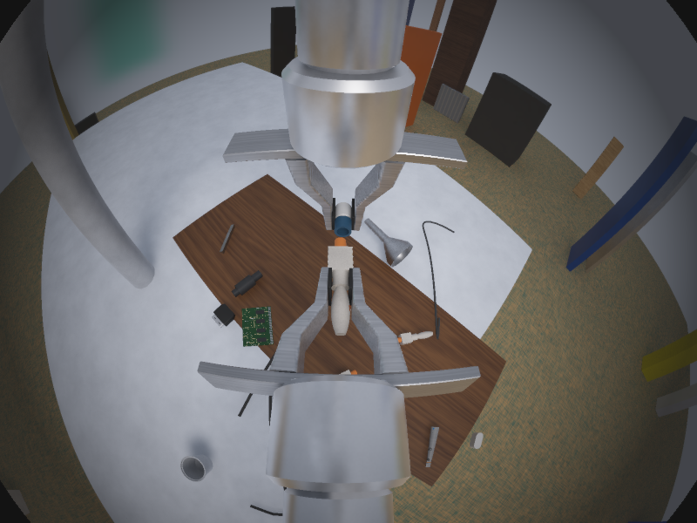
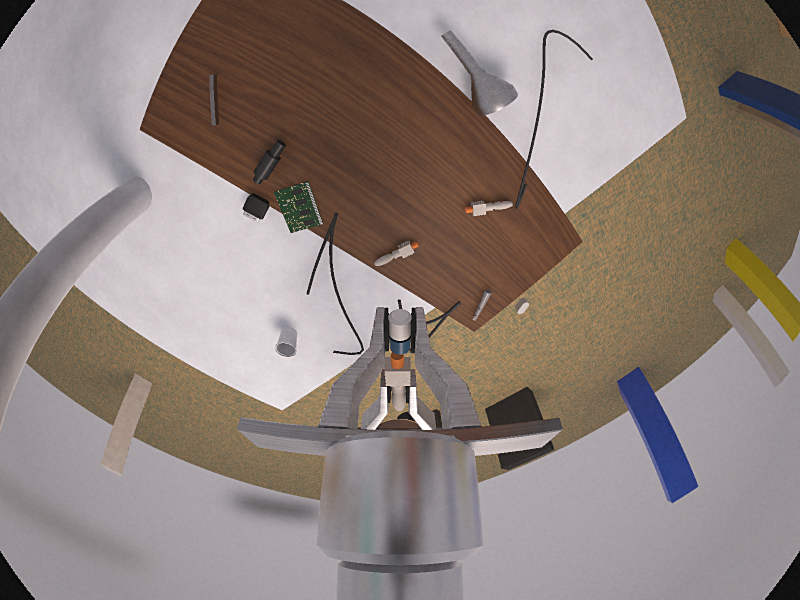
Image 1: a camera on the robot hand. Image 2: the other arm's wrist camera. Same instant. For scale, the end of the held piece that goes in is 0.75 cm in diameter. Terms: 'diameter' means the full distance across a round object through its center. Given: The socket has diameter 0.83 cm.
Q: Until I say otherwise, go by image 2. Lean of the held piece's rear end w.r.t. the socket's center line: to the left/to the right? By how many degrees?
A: 1° right

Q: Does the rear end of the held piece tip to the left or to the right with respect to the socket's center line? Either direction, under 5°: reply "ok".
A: ok

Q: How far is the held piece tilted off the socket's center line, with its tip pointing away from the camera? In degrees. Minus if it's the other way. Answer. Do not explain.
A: 1
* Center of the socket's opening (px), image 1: [342, 231]
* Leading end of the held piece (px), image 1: [340, 240]
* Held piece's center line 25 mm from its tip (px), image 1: [340, 274]
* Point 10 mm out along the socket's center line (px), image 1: [342, 244]
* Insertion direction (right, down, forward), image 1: [0.00, -0.85, 0.53]
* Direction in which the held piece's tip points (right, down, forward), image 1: [-0.02, -0.84, 0.54]
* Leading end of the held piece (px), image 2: [397, 355]
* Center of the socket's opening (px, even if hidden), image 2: [399, 346]
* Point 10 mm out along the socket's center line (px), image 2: [399, 357]
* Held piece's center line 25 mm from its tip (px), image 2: [398, 379]
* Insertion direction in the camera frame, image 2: [0.00, -0.76, -0.65]
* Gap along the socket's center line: 7.5 mm
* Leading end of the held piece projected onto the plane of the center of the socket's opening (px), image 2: [397, 346]
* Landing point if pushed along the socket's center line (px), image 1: [340, 231]
